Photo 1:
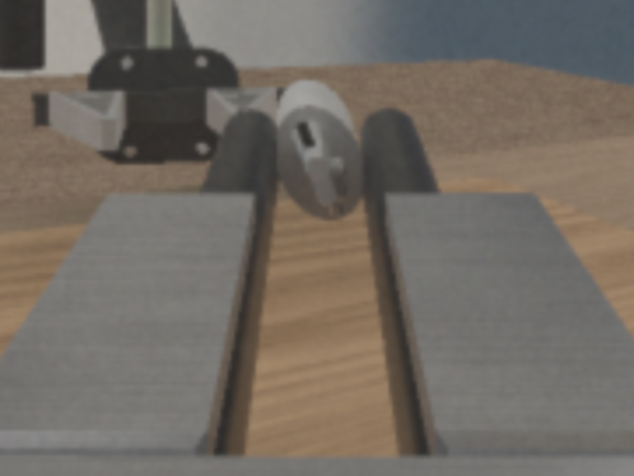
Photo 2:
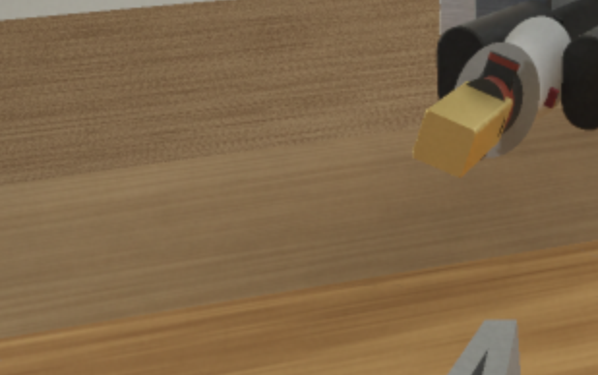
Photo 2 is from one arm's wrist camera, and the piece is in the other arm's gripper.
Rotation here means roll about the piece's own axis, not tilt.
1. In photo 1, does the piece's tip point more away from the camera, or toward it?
Away
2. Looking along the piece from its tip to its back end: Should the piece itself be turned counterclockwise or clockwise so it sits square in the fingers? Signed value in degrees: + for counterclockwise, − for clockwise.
20
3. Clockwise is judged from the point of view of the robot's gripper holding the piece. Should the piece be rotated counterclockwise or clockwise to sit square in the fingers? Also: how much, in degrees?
Clockwise, 20°
